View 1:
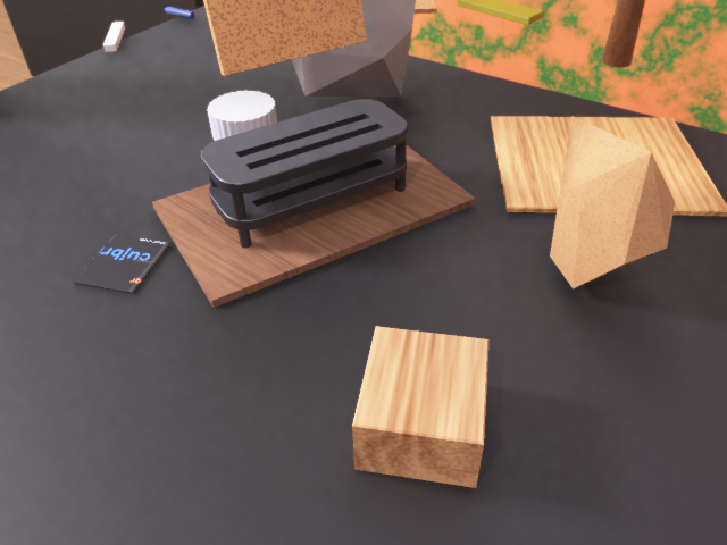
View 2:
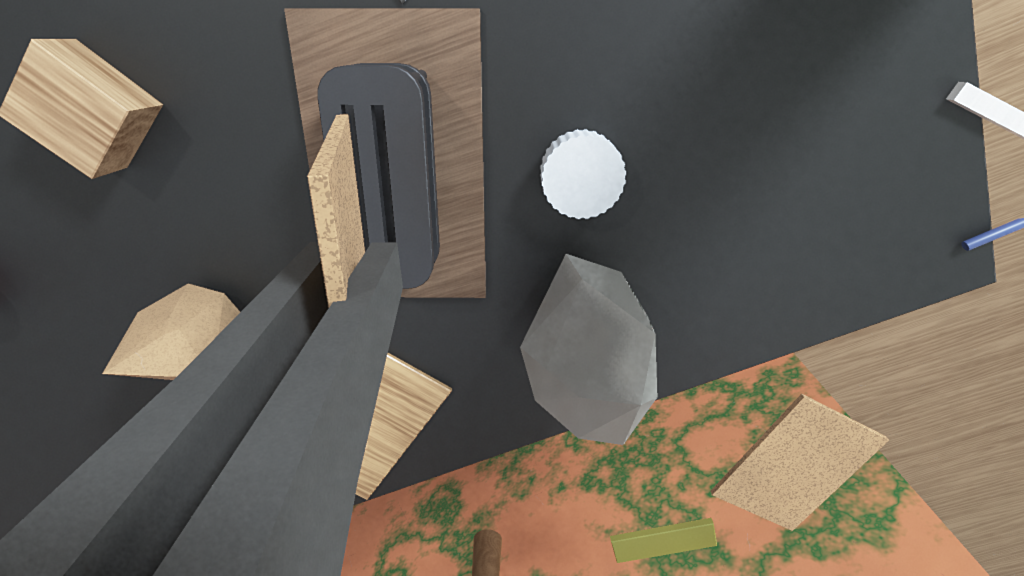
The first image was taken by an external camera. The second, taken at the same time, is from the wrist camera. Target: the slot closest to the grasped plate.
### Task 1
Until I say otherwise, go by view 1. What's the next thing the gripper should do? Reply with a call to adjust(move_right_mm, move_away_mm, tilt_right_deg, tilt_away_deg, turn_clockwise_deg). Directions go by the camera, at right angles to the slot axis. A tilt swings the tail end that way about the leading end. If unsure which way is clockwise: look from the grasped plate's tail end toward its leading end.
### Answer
adjust(0.5, 2.7, 5, -13, 0)
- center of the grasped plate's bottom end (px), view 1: [297, 57]
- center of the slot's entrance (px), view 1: [305, 134]
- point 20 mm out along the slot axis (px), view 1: [301, 93]
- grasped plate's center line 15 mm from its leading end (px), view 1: [290, 19]
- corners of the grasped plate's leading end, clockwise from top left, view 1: [221, 75], [362, 40], [366, 41], [224, 76]
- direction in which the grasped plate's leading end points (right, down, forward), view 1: [0.14, 0.86, 0.48]
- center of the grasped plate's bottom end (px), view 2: [354, 210]
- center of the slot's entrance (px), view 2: [385, 188]
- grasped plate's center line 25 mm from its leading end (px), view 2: [352, 233]
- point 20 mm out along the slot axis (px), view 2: [373, 201]
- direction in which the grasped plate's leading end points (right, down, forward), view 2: [-0.23, -0.42, 0.88]
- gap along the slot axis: 38 mm
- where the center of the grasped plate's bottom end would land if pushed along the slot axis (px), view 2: [379, 185]
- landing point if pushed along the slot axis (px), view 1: [304, 137]

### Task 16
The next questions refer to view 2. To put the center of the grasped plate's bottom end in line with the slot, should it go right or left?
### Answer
right

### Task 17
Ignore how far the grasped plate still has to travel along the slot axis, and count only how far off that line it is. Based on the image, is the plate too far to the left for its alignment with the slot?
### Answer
Yes
